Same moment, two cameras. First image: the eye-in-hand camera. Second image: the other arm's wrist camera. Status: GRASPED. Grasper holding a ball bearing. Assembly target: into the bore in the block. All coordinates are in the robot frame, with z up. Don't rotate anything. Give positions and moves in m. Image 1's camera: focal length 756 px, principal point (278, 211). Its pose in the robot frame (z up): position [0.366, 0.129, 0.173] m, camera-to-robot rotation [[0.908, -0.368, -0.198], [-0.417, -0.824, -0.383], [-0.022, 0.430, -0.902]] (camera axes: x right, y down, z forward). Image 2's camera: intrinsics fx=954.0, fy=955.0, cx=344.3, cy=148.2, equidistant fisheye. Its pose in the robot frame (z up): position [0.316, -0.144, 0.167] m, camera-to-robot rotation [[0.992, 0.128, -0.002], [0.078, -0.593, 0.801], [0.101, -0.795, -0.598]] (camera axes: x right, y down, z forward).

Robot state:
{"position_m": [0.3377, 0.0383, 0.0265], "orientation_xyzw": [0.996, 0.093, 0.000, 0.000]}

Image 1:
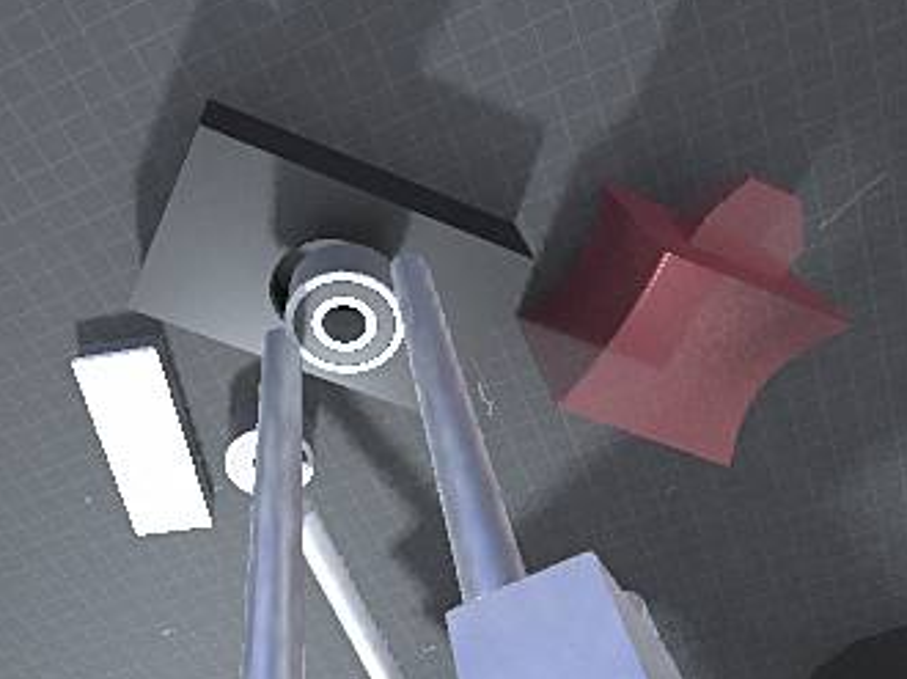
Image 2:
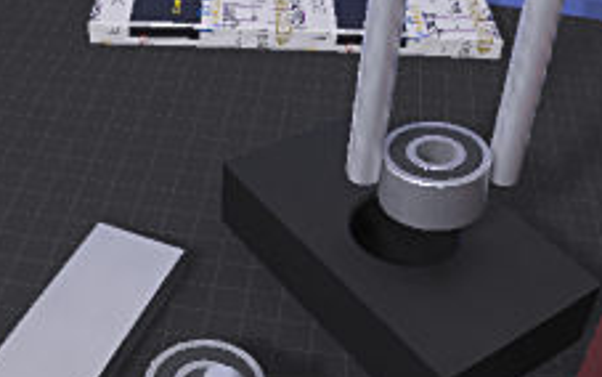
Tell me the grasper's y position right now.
0.0383

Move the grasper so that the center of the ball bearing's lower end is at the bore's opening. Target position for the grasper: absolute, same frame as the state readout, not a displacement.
[0.3324, 0.0358, 0.0178]

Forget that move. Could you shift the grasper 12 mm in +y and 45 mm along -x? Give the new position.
[0.2927, 0.0503, 0.0265]
